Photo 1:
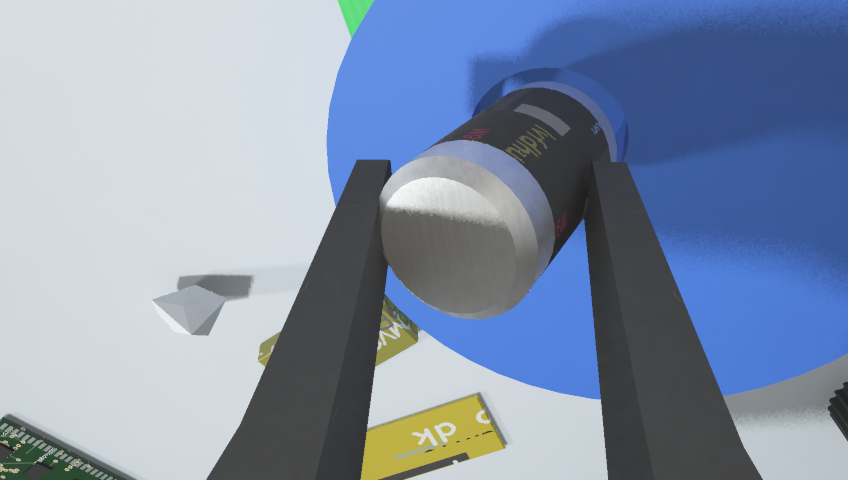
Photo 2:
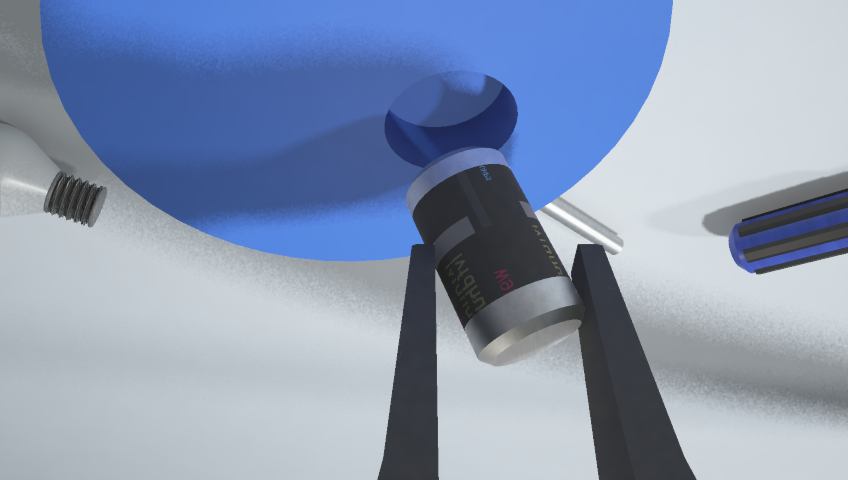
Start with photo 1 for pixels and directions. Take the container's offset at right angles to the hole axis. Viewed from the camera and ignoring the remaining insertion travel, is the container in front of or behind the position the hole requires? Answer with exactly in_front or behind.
in_front

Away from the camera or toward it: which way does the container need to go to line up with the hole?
away

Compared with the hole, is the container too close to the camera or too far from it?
Too close

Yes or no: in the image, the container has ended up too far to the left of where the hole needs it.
No

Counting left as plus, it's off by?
-1.0 mm

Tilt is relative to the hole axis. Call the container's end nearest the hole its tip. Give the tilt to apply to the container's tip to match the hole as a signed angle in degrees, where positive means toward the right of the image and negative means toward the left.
-17°

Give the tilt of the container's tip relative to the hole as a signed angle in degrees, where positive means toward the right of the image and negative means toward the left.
+17°

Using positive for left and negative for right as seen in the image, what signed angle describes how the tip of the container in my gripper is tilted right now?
-17°

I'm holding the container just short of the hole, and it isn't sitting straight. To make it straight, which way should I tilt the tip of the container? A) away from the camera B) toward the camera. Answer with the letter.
B
